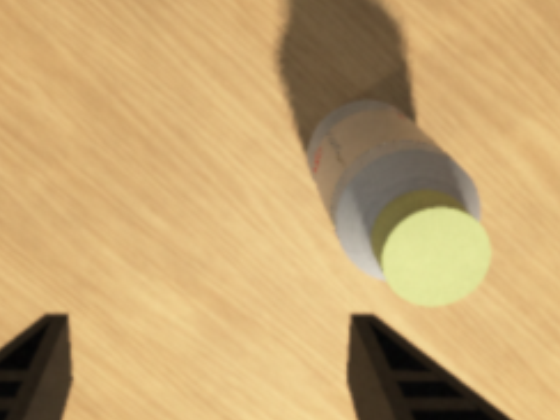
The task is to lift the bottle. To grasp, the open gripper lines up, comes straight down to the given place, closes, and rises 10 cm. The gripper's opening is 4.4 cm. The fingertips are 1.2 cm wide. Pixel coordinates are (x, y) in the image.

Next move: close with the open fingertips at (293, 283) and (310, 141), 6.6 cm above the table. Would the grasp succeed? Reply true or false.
false
